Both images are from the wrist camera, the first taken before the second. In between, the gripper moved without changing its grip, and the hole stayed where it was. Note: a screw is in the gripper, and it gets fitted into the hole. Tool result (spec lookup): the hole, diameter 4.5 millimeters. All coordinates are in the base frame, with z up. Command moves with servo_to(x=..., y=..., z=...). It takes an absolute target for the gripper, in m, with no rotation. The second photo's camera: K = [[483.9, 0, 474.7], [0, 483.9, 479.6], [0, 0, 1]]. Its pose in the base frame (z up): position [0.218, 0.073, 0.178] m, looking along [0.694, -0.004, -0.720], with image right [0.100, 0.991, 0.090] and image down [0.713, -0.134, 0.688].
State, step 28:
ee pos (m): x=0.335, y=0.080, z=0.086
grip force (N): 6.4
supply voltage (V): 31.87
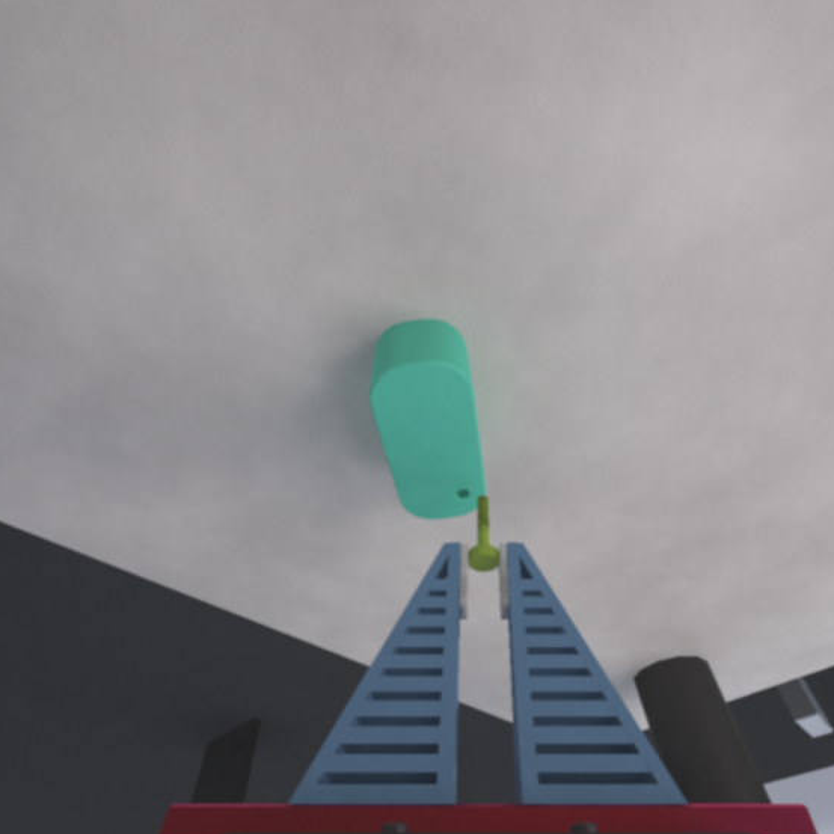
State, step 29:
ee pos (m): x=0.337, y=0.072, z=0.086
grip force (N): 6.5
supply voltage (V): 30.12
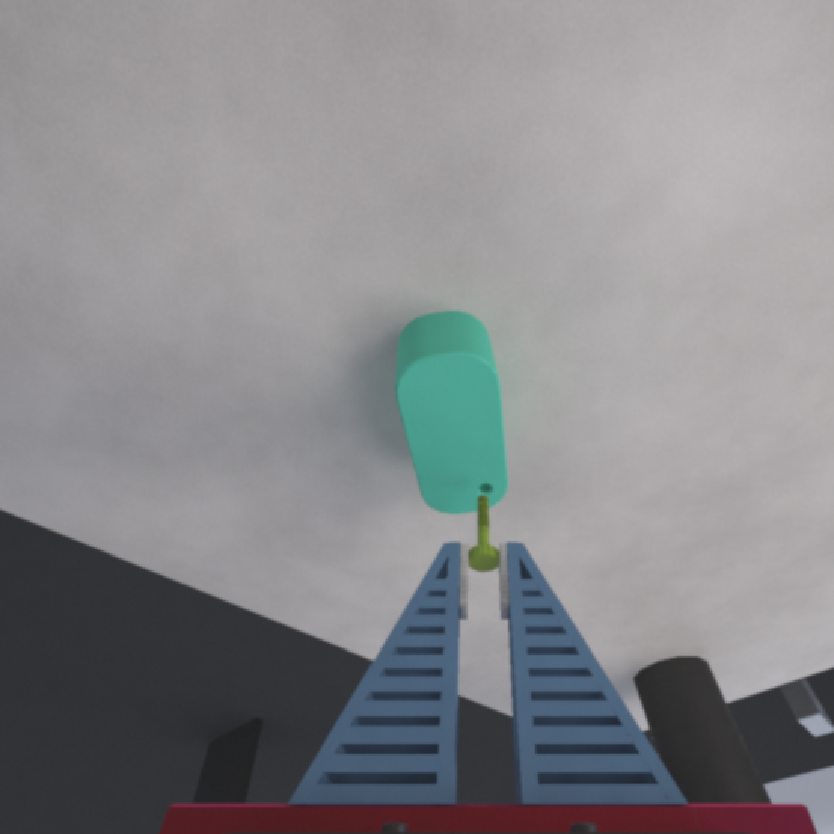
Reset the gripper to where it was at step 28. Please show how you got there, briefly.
Now at x=0.337, y=0.072, z=0.086
Move by x=-0.002, y=0.008, z=0.000
x: 0.337 - 0.002 = 0.335
y: 0.072 + 0.008 = 0.080
z: 0.086 + 0.000 = 0.086
Final answer: servo_to(x=0.335, y=0.080, z=0.086)
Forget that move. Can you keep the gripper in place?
servo_to(x=0.337, y=0.072, z=0.086)
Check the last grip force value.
6.5 N
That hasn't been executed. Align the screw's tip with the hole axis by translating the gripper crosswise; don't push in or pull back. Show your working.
Now at x=0.337, y=0.072, z=0.086
Move by x=0.003, y=0.001, z=0.000
x: 0.337 + 0.003 = 0.340
y: 0.072 + 0.001 = 0.073
z: 0.086 + 0.000 = 0.086
Final answer: servo_to(x=0.340, y=0.073, z=0.086)
